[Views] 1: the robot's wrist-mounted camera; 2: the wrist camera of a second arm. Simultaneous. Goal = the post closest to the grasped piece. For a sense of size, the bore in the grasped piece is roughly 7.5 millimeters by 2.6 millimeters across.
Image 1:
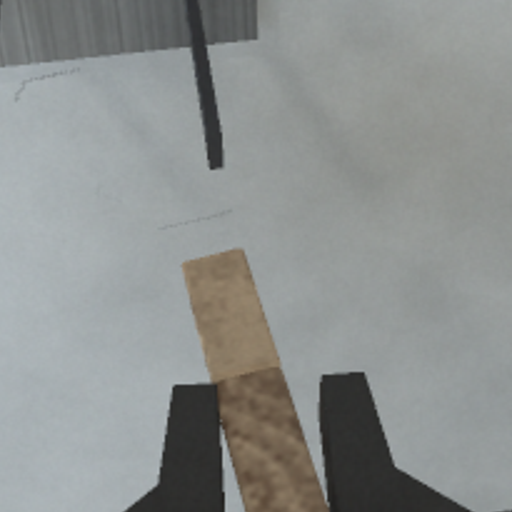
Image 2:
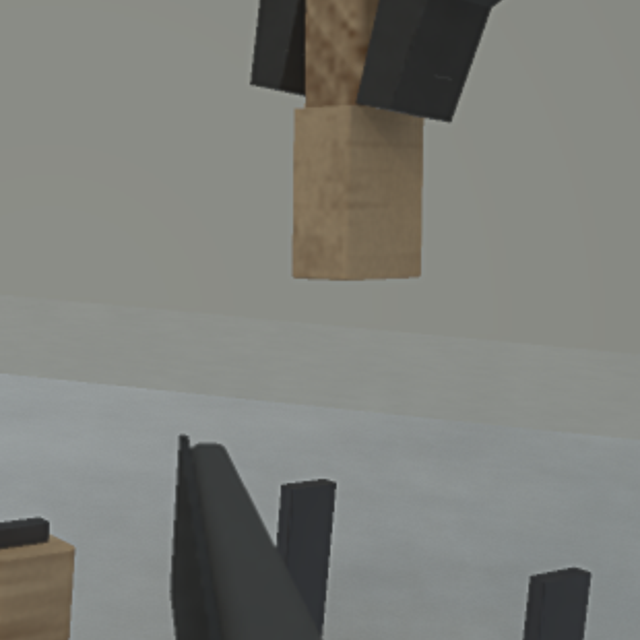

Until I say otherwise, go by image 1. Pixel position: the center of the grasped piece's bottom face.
(218, 286)
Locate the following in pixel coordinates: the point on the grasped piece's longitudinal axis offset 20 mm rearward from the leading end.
(253, 403)
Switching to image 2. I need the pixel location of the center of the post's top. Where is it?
(309, 483)
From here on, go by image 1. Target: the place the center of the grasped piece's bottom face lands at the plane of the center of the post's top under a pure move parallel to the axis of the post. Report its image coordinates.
(200, 164)
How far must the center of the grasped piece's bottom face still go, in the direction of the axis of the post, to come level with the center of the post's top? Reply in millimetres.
24.6 mm
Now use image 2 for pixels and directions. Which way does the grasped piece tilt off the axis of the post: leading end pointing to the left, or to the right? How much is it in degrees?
right, 4°
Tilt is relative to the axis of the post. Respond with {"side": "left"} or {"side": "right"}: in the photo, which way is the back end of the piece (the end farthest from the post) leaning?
{"side": "left"}
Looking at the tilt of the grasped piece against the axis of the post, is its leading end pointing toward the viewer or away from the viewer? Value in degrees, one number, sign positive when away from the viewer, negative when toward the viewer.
-5
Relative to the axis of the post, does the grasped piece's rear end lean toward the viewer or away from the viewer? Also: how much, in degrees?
away, 5°
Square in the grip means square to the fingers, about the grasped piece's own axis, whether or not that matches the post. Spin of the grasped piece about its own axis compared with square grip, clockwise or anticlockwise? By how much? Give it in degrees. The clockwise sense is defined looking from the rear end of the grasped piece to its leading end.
anticlockwise, 5°
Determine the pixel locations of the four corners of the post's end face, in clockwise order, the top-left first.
(279, 484), (324, 478), (338, 483), (292, 489)
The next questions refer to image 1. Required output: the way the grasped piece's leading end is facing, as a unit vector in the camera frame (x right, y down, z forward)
[-0.19, -0.58, 0.79]
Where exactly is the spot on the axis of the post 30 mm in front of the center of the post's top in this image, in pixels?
(239, 303)
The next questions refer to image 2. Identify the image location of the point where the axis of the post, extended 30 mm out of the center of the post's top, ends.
(331, 228)
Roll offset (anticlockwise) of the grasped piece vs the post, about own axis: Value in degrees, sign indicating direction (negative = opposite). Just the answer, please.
5
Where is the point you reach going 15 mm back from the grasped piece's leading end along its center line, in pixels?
(358, 145)
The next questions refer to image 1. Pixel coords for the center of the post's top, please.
(215, 151)
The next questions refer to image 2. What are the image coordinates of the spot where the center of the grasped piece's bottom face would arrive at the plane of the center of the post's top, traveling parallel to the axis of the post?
(337, 486)
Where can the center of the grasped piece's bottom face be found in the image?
(356, 278)
